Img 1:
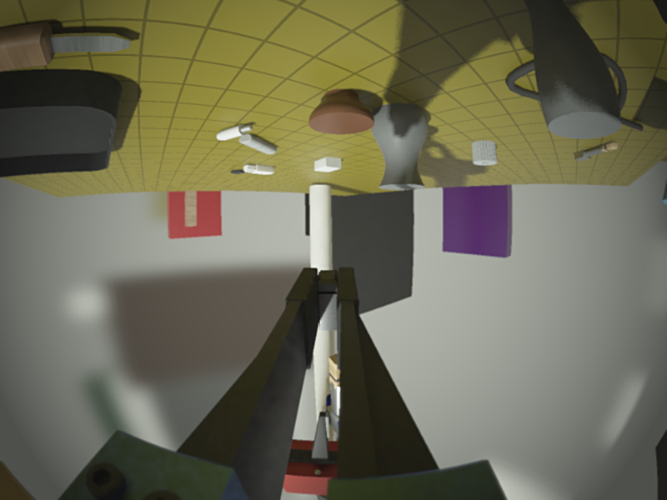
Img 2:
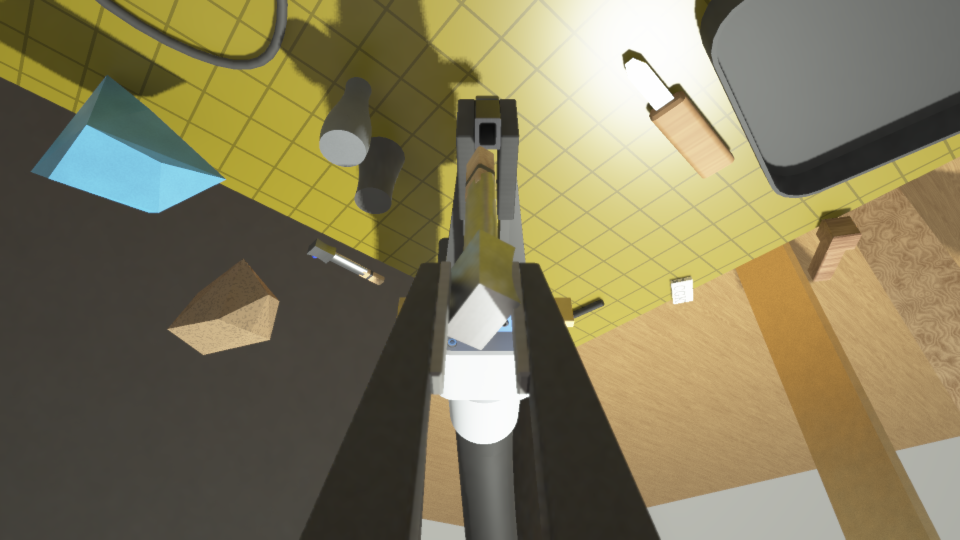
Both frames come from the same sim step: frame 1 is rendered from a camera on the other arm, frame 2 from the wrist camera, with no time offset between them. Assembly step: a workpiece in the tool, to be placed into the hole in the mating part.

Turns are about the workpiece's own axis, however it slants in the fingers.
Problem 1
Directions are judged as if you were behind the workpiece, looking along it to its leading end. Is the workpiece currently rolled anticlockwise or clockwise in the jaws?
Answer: Clockwise
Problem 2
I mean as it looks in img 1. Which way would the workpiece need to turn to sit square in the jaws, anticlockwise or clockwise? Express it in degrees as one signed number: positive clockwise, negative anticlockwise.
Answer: 31
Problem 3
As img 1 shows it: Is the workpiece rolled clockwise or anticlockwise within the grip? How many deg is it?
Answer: 31 deg anticlockwise
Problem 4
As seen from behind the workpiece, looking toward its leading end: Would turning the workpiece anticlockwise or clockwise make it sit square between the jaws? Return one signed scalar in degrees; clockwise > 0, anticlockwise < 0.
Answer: -31
